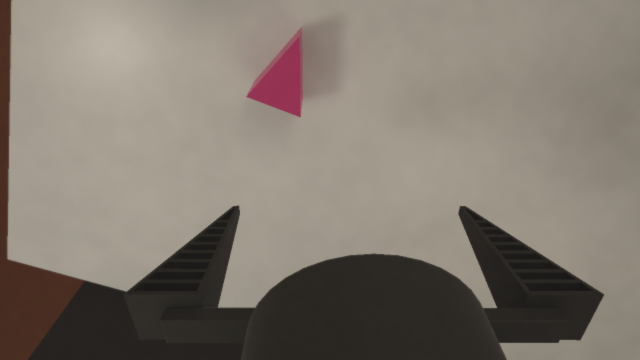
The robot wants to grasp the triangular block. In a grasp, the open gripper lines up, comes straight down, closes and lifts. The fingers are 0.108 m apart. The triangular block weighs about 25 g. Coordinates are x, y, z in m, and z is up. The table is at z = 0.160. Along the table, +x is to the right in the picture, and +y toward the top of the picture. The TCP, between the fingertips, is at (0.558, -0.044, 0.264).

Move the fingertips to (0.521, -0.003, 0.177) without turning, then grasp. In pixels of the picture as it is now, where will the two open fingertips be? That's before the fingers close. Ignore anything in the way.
(199, 78) and (369, 78)

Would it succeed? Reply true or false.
true

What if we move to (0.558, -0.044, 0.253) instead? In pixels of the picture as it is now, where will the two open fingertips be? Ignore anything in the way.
(243, 198) and (452, 198)

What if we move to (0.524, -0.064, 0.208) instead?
(205, 186) and (373, 186)

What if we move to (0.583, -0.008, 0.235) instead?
(292, 119) and (503, 119)

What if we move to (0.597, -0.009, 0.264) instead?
(319, 144) and (561, 144)

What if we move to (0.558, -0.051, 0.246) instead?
(247, 201) and (446, 201)

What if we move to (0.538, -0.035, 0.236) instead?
(210, 167) and (409, 167)

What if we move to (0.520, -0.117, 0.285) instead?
(176, 342) and (376, 342)

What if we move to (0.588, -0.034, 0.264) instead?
(300, 193) and (525, 193)
